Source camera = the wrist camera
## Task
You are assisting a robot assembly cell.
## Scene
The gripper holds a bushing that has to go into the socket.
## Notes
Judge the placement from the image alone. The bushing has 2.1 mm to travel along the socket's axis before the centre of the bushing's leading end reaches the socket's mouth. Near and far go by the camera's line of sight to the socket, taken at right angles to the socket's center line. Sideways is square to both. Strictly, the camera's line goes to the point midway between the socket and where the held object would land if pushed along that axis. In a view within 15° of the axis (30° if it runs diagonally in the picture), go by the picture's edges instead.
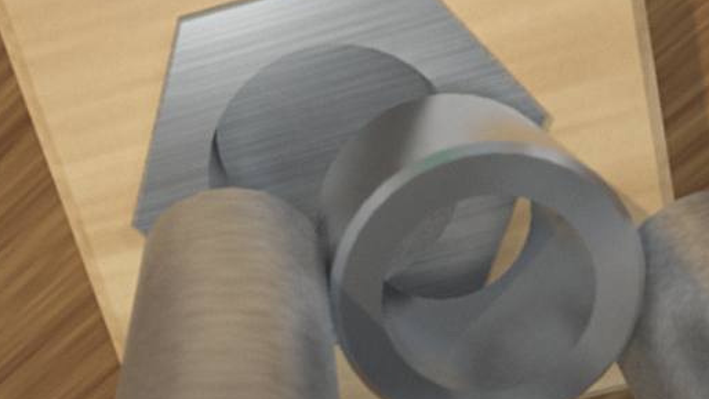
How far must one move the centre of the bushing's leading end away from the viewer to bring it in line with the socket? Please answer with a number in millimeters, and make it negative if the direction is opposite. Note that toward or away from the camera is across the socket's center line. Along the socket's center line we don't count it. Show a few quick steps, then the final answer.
Leading end at [443, 220], socket at [336, 172]
Gap along the axis ≈ 2.1 mm
Pushed straight in, it lands at [439, 211]
Its miss has a component of 76.9 px away from the viewer
Scale that way ≈ 11.52 px/mm
Offset = 76.9 / 11.52 = 6.7 mm
=> -6.7
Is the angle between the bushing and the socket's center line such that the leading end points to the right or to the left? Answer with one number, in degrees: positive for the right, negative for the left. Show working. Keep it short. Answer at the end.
Leading end at [443, 220]
10 mm back along its center line: [471, 266]
If it were straight, that would be at [471, 267]
The difference has a component of 0.4 px to the right
At about 14.45 px/mm, that's 0.4 / 14.45 = 0.0 mm
Its tail end leans asin(0.0 / 10) = 0° that way
=> 0
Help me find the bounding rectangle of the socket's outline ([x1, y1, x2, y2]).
[209, 45, 463, 289]
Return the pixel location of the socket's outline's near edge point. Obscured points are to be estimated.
[283, 56]
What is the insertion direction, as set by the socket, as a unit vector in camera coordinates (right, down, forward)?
[0.00, -0.31, 0.95]
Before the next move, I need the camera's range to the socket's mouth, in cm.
7.6 cm
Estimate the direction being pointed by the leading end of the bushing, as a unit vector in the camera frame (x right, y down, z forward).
[0.00, -0.30, 0.95]
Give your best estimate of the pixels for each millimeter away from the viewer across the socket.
11.7
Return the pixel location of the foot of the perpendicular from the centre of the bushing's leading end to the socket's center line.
[338, 179]
